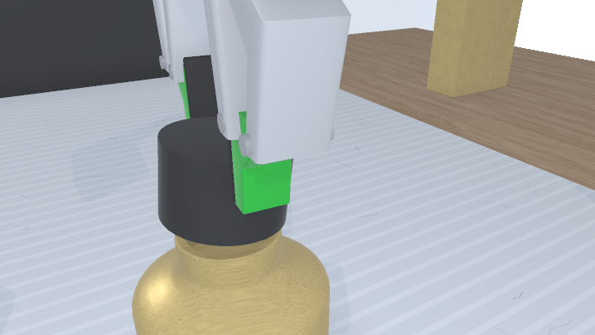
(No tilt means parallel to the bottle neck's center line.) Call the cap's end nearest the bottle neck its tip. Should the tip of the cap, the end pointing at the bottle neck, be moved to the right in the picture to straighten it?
Yes

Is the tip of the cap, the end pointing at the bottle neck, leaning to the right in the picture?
No

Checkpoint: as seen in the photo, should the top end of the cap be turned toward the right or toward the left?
left

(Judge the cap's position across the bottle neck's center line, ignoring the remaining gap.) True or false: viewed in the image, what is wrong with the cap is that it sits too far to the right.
False

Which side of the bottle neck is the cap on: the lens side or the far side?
the lens side

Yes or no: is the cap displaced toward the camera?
Yes
